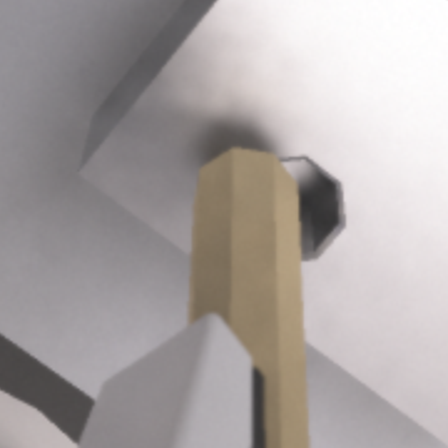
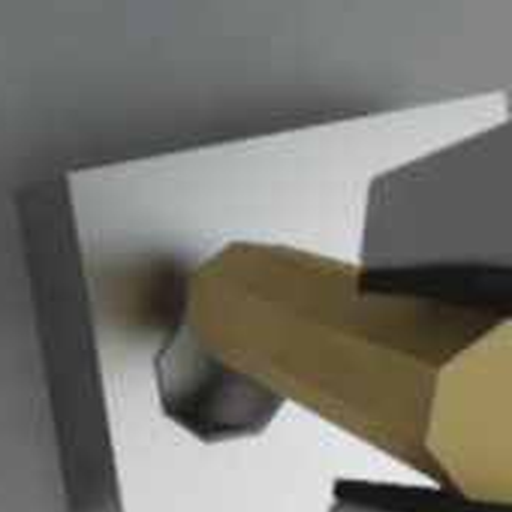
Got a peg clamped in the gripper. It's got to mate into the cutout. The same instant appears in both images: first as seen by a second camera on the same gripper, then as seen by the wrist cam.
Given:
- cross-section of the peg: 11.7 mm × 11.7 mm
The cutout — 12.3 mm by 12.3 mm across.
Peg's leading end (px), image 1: (245, 194)
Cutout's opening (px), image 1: (288, 210)
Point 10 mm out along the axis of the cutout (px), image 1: (290, 239)
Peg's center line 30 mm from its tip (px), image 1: (244, 327)
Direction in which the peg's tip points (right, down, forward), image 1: [0.00, -0.51, 0.86]
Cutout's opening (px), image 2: (223, 374)
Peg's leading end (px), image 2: (249, 301)
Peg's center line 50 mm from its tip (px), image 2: (432, 376)
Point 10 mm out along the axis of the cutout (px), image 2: (259, 378)
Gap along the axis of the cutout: 8.5 mm
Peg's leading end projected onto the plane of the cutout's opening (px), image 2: (219, 302)
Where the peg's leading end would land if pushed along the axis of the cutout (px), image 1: (245, 170)
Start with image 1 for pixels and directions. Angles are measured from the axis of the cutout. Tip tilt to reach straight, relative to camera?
9° away from the camera.
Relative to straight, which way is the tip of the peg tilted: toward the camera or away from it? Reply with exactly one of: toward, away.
toward
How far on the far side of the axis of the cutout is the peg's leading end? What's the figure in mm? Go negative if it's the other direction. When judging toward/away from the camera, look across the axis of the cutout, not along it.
-5.4
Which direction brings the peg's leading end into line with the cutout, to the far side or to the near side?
Far side
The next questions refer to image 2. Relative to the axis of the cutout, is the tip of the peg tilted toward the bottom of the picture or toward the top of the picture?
Up
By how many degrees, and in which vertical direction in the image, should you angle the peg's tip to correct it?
7° down
